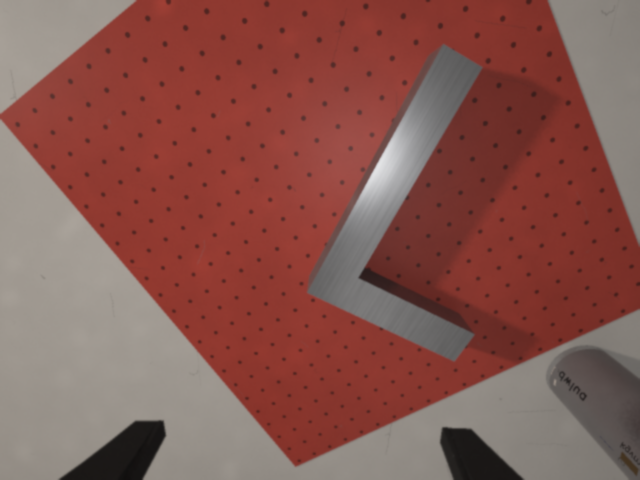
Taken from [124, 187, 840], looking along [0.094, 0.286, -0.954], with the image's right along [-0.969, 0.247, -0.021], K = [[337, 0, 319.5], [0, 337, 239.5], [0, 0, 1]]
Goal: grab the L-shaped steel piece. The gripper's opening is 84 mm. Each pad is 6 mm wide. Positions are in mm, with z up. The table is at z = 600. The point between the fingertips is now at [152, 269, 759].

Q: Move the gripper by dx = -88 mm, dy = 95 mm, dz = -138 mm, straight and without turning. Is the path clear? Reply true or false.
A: true

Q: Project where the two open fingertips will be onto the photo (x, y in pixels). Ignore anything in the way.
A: [405, 352] and [517, 354]

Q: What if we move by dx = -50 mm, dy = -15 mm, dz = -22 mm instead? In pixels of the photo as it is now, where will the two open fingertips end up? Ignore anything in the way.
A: [312, 315] and [560, 319]

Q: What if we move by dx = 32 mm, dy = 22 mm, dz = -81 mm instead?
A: [193, 347] and [342, 350]
